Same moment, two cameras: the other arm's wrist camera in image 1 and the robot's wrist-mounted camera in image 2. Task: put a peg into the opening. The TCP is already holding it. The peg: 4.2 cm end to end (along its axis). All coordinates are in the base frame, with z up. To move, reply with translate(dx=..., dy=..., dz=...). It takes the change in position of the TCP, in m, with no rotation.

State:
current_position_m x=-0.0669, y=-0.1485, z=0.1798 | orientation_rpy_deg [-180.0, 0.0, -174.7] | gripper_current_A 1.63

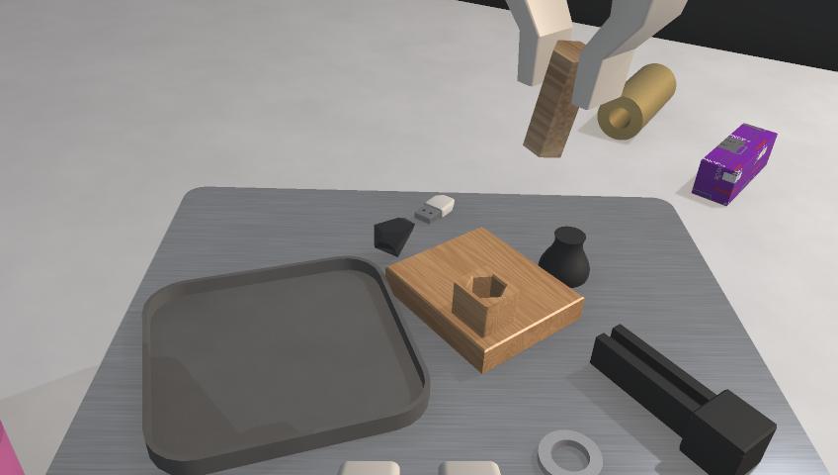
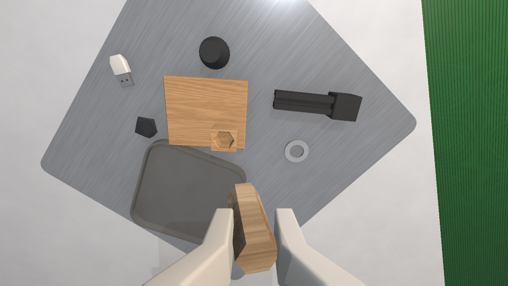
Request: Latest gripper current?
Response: 1.63 A
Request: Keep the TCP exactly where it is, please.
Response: translate(dx=0.0000, dy=0.0000, dz=0.0000)
